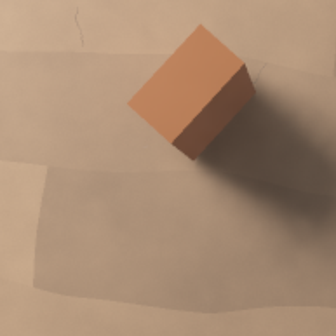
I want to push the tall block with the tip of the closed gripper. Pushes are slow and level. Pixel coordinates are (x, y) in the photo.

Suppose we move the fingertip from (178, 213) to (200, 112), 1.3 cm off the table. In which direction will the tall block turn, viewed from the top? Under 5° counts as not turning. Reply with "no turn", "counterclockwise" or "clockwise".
no turn
